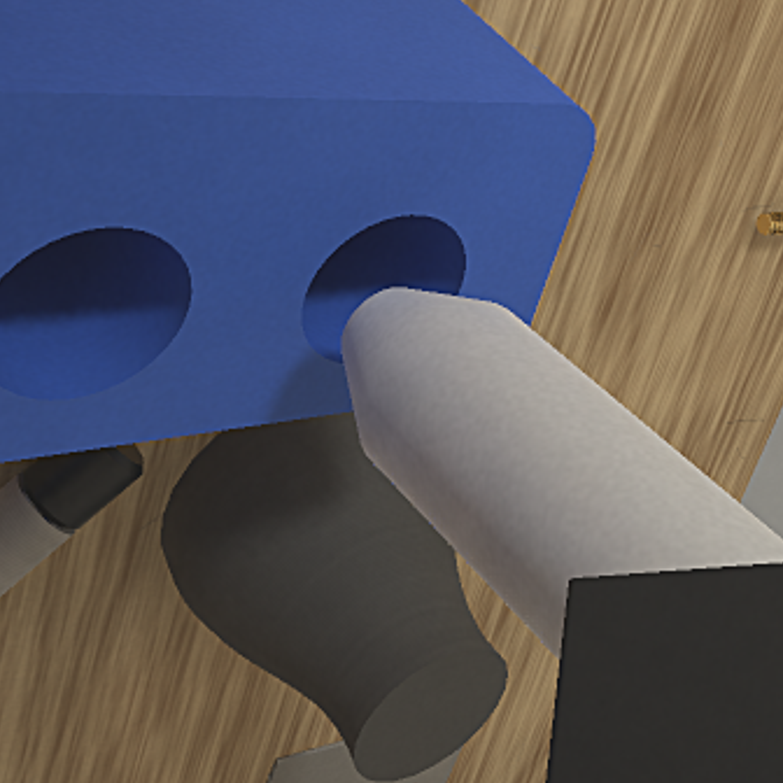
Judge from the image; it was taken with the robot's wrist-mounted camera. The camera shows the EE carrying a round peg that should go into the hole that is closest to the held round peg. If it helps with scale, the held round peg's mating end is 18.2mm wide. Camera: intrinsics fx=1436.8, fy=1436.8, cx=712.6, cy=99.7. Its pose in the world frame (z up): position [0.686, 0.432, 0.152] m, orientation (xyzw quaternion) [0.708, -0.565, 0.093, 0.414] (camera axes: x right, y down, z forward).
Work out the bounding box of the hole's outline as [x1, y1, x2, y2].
[302, 215, 465, 364]

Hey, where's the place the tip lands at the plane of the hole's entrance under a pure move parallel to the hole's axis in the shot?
x=347, y=282

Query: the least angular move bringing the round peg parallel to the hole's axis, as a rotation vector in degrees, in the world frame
[-3, -6, 0]

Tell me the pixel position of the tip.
x=383, y=329

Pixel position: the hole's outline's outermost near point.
x=347, y=239

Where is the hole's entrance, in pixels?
x=386, y=290

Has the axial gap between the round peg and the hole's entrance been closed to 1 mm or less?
No

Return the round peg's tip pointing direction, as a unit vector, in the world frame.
[-0.10, 0.06, -0.99]

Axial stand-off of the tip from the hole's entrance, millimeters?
8.2 mm

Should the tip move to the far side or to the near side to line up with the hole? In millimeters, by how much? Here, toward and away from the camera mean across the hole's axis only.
Far side, 4.5 mm

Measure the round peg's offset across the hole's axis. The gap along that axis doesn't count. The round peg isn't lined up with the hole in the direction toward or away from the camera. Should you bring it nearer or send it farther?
Farther

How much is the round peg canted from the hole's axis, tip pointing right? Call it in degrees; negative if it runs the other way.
-6.2

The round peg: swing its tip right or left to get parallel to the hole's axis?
Right

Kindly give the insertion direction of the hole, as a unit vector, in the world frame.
[0.00, 0.00, -1.00]

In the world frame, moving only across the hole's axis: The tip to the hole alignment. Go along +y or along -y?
-y

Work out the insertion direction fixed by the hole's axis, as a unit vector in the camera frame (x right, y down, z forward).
[-0.60, -0.48, 0.64]

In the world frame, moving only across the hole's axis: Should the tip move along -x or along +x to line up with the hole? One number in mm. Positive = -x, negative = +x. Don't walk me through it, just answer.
1.4

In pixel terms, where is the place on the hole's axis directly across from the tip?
x=423, y=337

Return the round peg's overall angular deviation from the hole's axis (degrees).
6.4°
